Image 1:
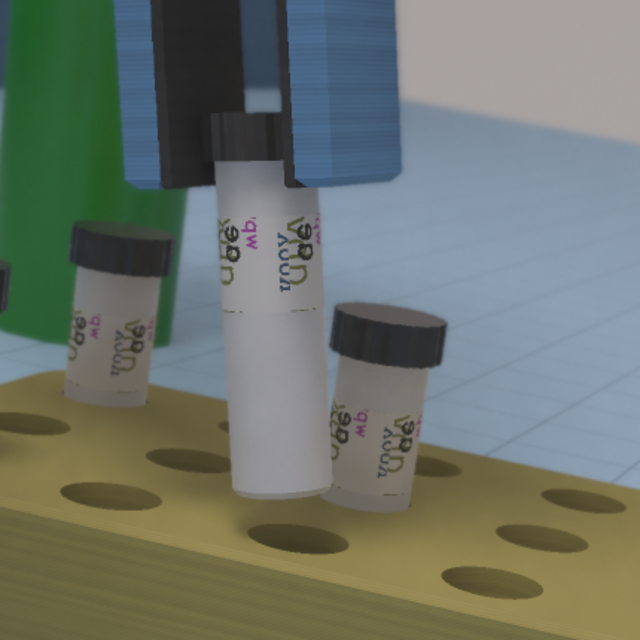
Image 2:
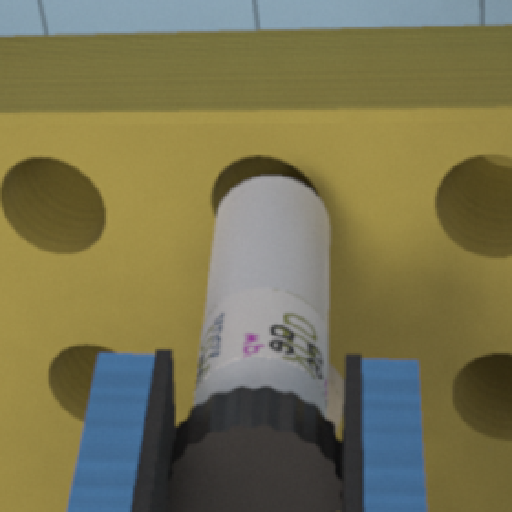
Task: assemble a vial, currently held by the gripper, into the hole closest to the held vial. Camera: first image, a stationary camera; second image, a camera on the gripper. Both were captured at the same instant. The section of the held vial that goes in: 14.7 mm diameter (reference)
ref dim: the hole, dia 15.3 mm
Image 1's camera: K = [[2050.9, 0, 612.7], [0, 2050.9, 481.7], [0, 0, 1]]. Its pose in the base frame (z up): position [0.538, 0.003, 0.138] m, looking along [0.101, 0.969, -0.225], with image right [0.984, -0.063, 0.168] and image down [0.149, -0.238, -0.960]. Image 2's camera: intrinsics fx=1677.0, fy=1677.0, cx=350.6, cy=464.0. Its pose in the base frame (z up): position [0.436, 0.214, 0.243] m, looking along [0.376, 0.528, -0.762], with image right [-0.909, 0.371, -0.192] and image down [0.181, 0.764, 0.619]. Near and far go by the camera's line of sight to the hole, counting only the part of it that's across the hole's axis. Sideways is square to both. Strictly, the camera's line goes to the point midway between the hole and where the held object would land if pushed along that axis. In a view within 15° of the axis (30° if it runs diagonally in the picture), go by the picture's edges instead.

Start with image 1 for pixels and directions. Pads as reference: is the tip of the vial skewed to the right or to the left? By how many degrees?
0 degrees

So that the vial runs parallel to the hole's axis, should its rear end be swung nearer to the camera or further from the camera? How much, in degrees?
4 degrees nearer

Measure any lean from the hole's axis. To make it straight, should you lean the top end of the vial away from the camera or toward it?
toward

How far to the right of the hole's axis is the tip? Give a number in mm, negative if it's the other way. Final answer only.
-3

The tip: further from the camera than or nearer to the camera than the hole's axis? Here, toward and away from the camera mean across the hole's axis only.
Nearer

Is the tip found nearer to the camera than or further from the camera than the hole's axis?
Nearer
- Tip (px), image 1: [283, 491]
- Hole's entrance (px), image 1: [298, 538]
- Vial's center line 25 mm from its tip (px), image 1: [274, 323]
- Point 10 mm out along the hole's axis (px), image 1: [307, 474]
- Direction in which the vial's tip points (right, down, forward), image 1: [0.02, 0.98, 0.18]
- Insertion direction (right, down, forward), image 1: [-0.17, 0.96, 0.22]
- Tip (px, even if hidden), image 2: [273, 222]
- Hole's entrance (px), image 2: [266, 206]
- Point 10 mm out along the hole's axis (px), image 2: [248, 245]
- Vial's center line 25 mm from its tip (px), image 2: [265, 331]
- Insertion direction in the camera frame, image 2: [0.19, -0.62, 0.76]
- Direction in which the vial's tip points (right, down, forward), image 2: [0.00, -0.62, 0.78]
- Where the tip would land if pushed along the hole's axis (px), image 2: [285, 195]
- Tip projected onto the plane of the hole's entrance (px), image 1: [276, 537]

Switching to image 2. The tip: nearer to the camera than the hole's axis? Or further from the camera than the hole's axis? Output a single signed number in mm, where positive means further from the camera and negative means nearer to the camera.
-3

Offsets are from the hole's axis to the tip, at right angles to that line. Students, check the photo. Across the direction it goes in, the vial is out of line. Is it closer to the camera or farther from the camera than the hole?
Closer

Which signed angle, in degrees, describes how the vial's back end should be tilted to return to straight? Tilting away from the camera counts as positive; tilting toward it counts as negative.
+5°

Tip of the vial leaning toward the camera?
No
